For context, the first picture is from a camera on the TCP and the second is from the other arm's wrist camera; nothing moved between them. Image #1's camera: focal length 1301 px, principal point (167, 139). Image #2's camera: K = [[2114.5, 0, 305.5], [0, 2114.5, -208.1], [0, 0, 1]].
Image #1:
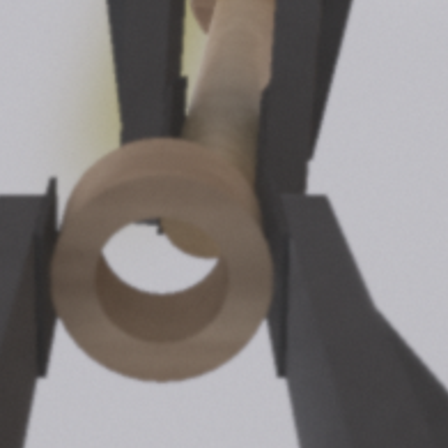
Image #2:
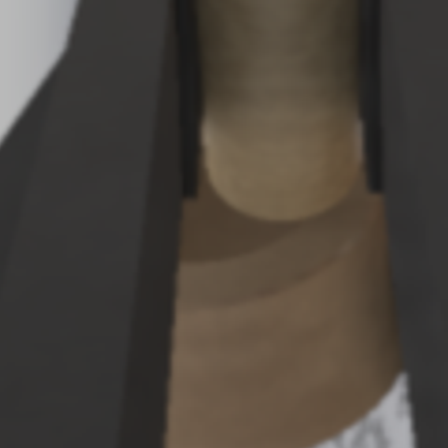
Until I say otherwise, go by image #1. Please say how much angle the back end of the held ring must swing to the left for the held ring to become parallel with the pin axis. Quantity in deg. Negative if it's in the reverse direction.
5
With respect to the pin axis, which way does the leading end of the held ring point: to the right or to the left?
Left
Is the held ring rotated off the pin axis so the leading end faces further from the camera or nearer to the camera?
Further
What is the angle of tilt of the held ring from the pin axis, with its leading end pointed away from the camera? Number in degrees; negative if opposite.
16
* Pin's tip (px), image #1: (205, 222)
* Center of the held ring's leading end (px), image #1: (161, 235)
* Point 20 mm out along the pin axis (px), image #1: (177, 356)
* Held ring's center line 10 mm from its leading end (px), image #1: (161, 275)
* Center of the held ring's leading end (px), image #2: (220, 199)
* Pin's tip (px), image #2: (283, 160)
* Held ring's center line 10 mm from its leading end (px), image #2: (250, 335)
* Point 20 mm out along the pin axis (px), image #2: (291, 372)
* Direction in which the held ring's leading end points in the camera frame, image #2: [-0.16, -0.89, -0.42]
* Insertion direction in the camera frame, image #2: [-0.02, -0.78, -0.63]
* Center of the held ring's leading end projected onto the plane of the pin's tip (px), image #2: (217, 164)
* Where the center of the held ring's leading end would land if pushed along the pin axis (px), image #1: (166, 218)
